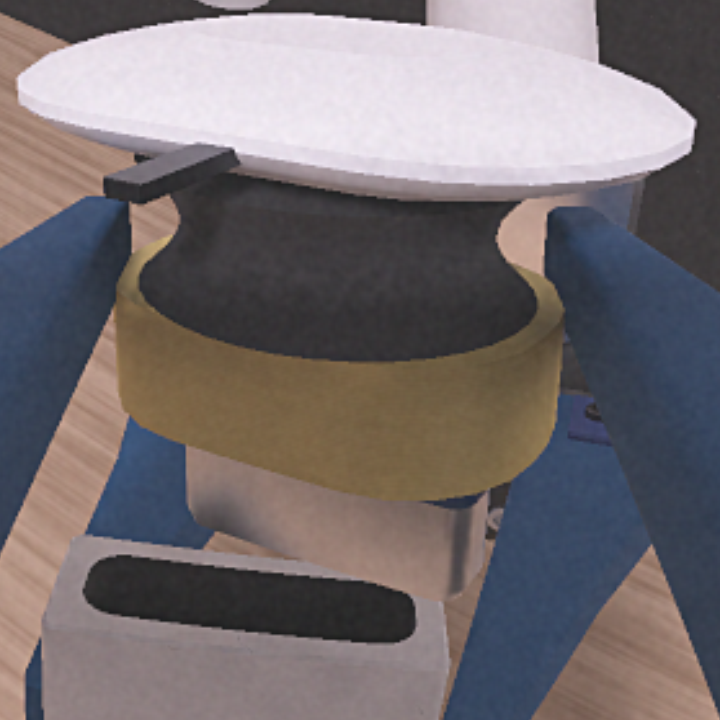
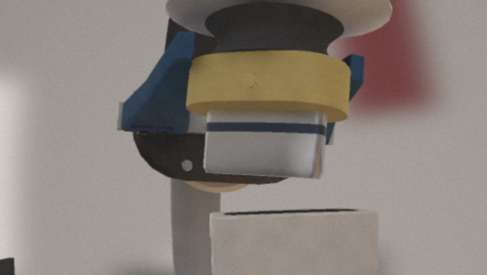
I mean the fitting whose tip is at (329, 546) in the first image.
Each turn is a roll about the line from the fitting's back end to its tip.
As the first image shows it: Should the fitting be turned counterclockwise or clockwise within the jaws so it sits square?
Counterclockwise
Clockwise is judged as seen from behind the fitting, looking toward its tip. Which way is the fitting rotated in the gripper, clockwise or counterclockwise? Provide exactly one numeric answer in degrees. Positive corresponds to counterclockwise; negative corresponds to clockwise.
-28.1
